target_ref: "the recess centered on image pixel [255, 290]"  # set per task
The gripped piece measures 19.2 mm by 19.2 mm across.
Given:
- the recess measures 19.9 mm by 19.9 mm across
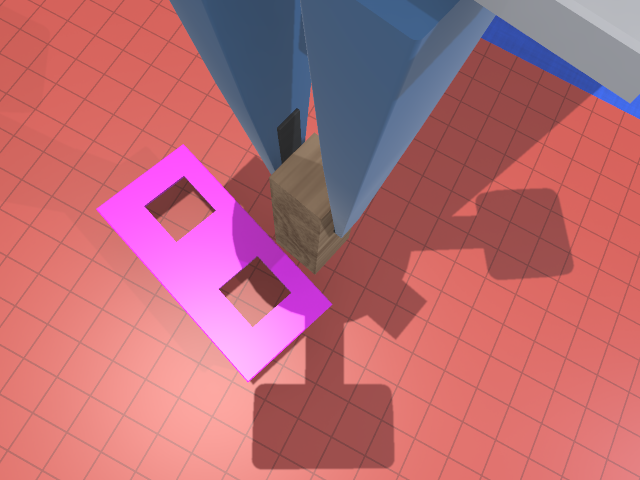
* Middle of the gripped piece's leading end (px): (312, 239)
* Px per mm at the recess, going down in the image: 2.6
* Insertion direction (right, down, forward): [-0.10, 0.28, 0.96]
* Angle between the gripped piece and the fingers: 3 degrees
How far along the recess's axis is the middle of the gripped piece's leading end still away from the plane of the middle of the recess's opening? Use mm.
Can't tell exactly from nearly end-on: about 4 to 26 mm. A look from the side would help.
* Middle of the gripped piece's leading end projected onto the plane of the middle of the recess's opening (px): (309, 250)
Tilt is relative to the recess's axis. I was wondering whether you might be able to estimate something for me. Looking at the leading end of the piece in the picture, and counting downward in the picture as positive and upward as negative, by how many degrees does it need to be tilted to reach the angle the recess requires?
-4°
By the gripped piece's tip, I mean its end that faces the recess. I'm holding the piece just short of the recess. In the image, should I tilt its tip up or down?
Up
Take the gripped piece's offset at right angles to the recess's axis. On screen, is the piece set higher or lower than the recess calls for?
higher
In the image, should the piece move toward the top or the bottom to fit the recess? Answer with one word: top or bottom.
bottom
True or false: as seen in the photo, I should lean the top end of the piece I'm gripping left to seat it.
False
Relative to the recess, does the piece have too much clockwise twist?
No.
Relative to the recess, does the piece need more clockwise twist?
Yes.
